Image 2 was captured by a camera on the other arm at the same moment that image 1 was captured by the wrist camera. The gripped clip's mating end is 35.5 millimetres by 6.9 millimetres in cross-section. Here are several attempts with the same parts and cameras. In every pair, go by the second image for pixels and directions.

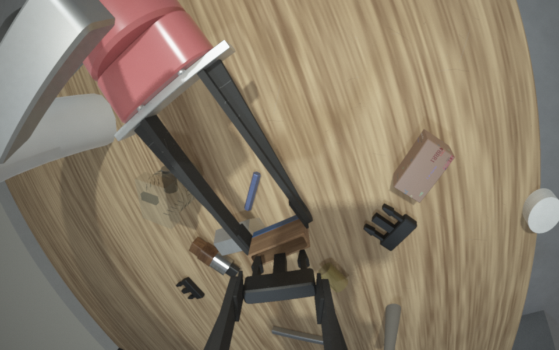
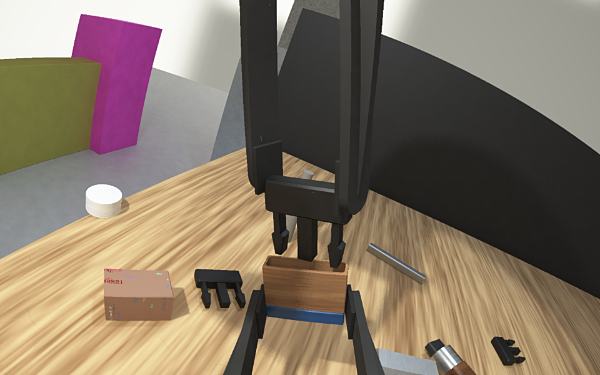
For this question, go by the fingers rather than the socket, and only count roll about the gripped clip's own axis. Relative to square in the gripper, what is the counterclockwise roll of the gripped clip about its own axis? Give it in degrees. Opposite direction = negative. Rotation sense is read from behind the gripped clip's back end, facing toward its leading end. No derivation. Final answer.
12

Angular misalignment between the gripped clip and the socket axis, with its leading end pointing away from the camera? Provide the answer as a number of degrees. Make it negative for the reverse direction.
0

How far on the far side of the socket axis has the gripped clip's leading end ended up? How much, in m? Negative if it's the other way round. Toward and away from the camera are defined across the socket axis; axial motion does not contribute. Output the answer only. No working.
0.003

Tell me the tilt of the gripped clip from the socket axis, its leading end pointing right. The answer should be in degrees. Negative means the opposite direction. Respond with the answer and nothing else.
0
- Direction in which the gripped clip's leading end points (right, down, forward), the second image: [0.01, 0.94, 0.33]

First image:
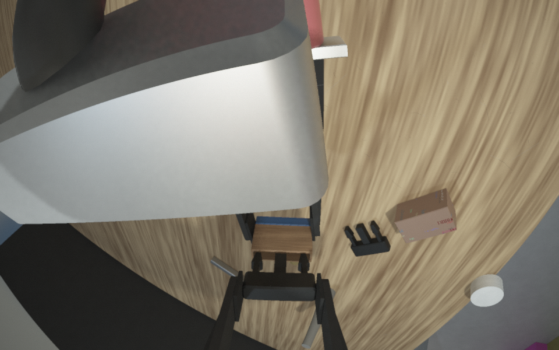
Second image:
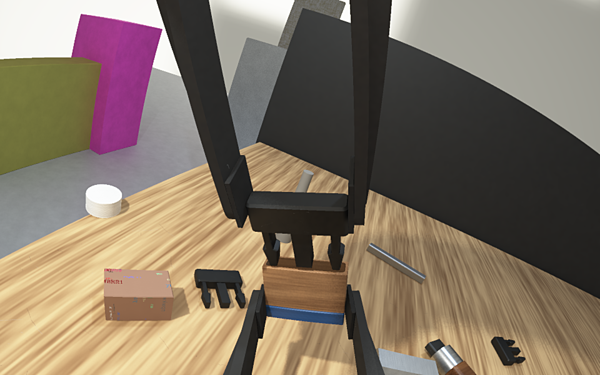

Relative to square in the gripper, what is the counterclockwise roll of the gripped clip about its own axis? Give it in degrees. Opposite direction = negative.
0

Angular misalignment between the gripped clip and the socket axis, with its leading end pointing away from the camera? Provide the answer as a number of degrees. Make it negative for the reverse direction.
18

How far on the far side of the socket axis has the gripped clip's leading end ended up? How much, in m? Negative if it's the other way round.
-0.003

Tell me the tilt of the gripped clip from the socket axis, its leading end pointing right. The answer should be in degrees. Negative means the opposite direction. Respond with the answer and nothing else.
5
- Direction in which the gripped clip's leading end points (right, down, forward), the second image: [0.10, 0.79, 0.60]

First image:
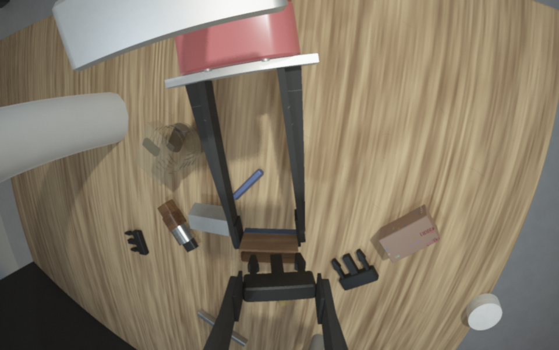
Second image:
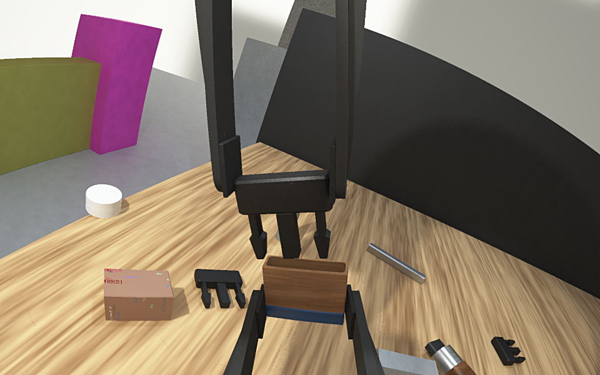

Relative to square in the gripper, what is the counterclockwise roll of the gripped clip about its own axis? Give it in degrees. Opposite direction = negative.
2

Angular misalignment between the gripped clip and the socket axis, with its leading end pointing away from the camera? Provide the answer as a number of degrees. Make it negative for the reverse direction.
0

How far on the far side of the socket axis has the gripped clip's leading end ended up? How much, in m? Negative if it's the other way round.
-0.003

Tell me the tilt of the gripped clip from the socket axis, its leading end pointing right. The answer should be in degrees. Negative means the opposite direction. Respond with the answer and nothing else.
6
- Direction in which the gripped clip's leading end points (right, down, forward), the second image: [0.11, 0.94, 0.34]

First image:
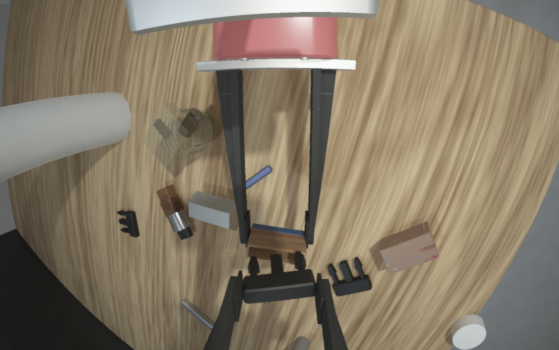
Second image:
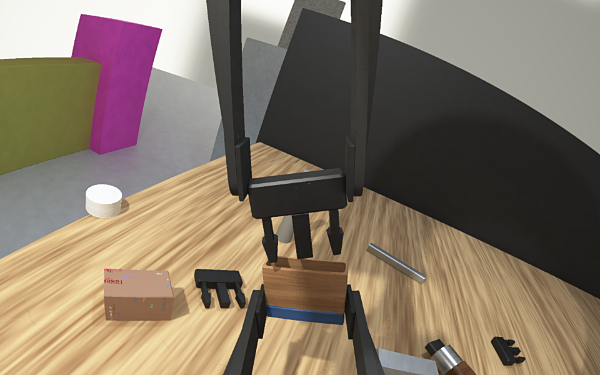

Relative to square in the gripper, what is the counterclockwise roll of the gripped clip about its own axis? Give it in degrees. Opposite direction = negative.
6

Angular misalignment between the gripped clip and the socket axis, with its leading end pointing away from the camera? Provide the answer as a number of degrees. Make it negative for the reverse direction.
1

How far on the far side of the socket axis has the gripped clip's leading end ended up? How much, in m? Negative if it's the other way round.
-0.002

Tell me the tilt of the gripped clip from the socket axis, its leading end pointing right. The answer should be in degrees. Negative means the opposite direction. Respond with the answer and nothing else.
5
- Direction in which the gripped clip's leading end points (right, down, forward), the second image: [0.10, 0.93, 0.35]
